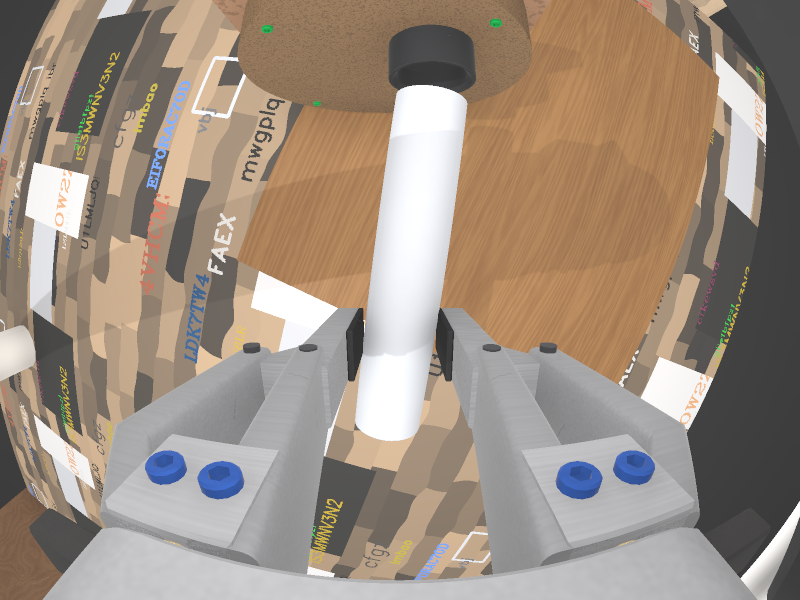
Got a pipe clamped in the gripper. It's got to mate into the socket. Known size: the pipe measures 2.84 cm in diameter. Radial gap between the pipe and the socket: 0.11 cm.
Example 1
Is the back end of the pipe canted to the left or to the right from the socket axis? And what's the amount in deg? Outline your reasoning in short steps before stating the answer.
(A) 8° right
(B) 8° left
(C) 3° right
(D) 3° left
Tip at (431, 100)
50 mm back along its center line: (415, 220)
If it were straight, that would be at (432, 221)
The difference has a component of 17.3 px to the left
At about 2.6 px/mm, that's 17.3 / 2.6 = 6.7 mm
Its back end leans asin(6.7 / 50) = 8° that way, so its tip points to the right
Answer: B
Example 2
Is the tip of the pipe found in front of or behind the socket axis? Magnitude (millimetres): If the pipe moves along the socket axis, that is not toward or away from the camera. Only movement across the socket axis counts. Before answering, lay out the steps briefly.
Tip at (431, 100), socket at (432, 80)
Gap along the axis ≈ 13.5 mm
Pushed straight in, it lands at (431, 71)
Its miss has a component of 9.1 px toward the viewer
Scale that way ≈ 0.99 px/mm
Offset = 9.1 / 0.99 = 9.2 mm
Answer: In front, 9.2 mm
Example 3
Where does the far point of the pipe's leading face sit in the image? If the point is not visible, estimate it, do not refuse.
(431, 112)
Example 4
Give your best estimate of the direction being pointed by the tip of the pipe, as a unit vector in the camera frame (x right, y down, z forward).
[0.13, -0.97, -0.19]
